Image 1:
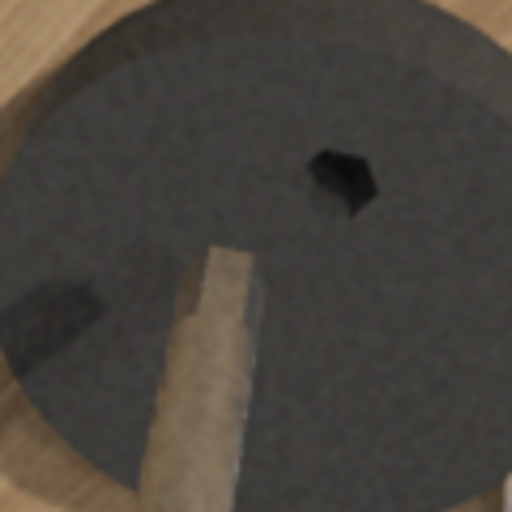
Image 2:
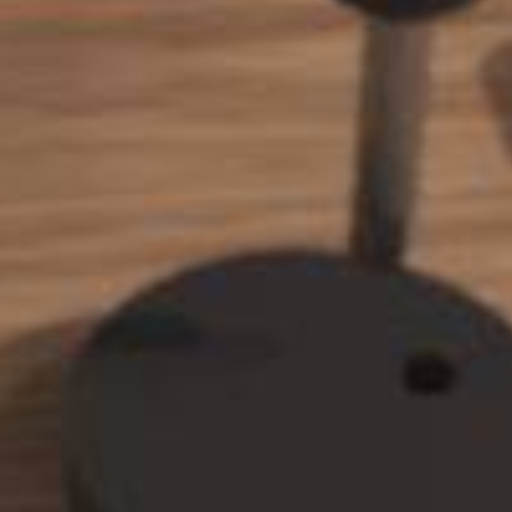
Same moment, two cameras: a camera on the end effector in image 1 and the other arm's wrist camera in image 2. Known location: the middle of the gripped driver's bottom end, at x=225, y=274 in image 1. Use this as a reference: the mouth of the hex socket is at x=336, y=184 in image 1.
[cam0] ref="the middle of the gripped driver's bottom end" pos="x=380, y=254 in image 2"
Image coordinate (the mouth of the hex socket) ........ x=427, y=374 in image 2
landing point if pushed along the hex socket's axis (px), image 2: x=369, y=343
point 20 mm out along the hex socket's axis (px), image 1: x=313, y=304
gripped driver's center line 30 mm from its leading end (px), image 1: x=182, y=508
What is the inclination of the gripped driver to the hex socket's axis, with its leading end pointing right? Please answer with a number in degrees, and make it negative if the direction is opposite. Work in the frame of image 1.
-2
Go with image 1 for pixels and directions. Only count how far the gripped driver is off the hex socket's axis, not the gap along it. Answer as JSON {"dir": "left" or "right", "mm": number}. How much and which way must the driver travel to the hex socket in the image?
{"dir": "right", "mm": 8.4}
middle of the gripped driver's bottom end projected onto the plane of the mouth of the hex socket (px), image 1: x=248, y=185
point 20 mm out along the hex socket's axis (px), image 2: x=444, y=255
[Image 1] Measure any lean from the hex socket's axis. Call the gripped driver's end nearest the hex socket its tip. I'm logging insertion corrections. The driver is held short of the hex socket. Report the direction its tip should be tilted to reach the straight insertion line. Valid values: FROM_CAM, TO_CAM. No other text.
FROM_CAM
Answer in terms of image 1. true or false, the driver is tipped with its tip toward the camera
true
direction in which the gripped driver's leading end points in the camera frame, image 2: [0.09, 0.70, 0.71]
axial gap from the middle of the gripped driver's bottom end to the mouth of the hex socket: 15.2 mm
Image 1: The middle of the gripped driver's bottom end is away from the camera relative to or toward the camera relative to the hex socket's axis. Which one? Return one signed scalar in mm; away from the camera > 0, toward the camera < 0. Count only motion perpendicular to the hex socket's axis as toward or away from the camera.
2.2
